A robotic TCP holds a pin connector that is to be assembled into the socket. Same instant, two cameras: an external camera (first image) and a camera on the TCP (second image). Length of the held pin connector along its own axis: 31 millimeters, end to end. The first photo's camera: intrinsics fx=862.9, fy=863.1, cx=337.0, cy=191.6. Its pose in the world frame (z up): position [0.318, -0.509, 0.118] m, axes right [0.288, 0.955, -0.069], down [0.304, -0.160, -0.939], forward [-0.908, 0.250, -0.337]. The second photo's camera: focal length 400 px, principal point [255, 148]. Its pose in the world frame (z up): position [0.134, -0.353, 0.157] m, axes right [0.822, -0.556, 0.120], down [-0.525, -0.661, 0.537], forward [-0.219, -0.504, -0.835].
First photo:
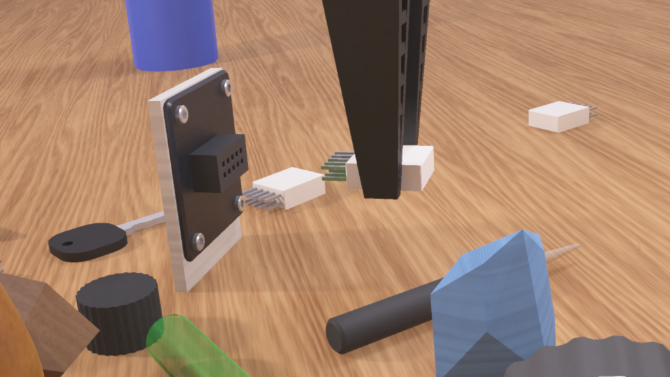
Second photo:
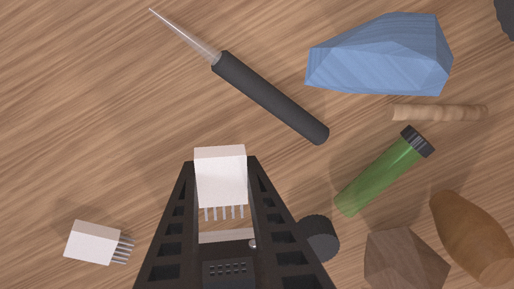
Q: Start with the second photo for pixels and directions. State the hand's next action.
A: It's lined up and straight, so guide it straight in.
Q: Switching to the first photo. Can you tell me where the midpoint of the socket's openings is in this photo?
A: [233, 162]
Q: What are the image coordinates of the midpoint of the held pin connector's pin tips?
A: [328, 165]
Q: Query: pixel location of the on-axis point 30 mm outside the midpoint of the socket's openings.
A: [323, 165]
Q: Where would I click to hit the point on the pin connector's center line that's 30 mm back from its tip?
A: [425, 168]
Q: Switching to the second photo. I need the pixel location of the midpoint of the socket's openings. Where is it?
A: [228, 269]
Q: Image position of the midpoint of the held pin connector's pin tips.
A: [224, 215]
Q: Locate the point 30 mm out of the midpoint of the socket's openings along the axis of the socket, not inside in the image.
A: [224, 219]
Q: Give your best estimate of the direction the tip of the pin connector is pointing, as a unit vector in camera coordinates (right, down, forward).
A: [0.01, 0.84, 0.54]
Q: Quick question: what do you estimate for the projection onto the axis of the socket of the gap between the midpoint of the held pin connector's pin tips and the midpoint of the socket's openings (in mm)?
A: 31.8 mm
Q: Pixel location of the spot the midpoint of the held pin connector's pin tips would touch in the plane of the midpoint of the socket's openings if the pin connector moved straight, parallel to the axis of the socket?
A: [228, 269]
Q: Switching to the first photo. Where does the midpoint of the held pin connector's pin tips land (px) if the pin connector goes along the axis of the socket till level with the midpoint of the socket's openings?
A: [233, 163]
